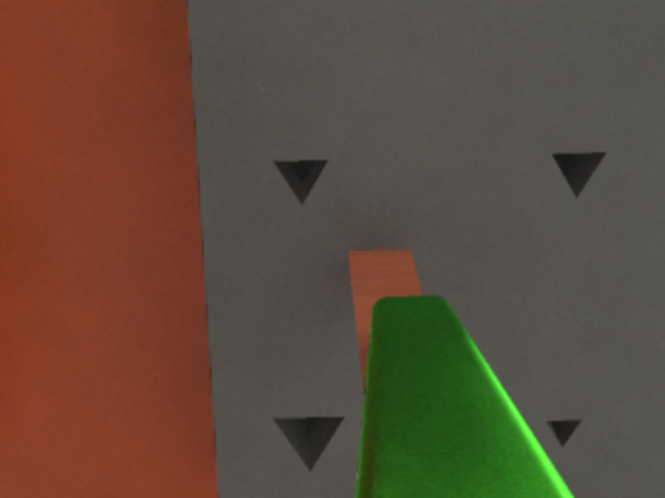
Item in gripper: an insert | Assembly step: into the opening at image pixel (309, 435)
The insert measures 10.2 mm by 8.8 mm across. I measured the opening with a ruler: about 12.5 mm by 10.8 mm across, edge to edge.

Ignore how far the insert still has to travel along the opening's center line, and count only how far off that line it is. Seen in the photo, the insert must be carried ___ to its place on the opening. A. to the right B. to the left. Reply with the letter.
B
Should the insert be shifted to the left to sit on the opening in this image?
Yes
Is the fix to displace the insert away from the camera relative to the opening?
Yes
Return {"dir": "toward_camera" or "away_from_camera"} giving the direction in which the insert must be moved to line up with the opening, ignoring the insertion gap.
{"dir": "away_from_camera"}
